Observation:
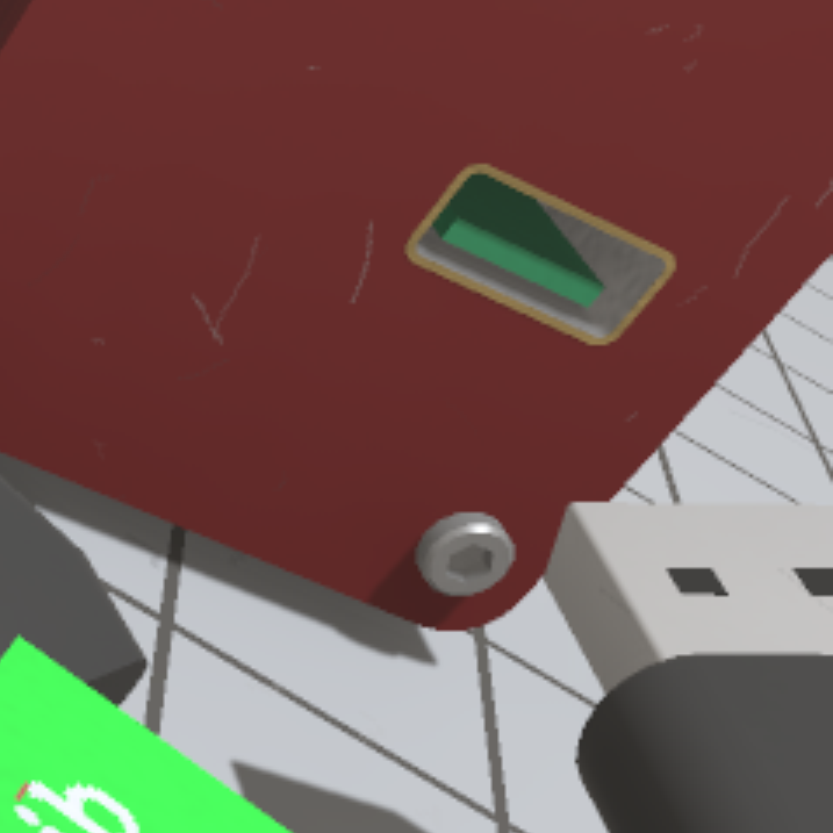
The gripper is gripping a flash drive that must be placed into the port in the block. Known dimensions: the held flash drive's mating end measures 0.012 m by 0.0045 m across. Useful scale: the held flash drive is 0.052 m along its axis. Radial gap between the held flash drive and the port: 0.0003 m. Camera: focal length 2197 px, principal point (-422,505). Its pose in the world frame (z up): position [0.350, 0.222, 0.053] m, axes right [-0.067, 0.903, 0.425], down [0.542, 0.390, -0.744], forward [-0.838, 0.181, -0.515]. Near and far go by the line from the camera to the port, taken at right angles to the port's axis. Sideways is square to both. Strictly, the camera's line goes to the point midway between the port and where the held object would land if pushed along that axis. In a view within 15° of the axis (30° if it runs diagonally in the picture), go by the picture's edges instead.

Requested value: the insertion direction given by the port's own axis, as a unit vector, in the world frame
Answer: [-1.00, -0.07, 0.00]
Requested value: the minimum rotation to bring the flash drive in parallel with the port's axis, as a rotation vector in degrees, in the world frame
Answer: [0, -2, 0]
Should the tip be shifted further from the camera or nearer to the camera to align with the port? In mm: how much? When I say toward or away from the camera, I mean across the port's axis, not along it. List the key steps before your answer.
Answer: Tip at (690,541), port at (540,256)
Gap along the axis ≈ 22.2 mm
Pushed straight in, it lands at (513,294)
Its miss has a component of 16.9 px further from the camera
Scale that way ≈ 15.7 px/mm
Offset = 16.9 / 15.7 = 1.1 mm
Answer: Nearer, 1.1 mm
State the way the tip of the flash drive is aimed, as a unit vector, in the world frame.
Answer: [-1.00, -0.07, 0.04]
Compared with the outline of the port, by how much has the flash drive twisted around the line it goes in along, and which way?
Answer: Anticlockwise, 25°.
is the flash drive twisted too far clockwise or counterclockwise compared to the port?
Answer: counterclockwise
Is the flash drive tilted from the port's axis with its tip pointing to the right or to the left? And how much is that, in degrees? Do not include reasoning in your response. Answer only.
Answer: Right, 2°
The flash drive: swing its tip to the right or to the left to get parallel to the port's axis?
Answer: Left
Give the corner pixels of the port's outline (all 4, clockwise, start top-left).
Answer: (473,168), (670,262), (604,340), (410,250)
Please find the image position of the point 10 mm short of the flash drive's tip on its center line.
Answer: (787,692)
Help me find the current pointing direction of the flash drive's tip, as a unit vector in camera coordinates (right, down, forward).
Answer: [0.02, -0.59, 0.80]
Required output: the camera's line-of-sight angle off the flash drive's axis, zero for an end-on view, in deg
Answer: 44°
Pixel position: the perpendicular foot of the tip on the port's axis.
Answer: (724,499)
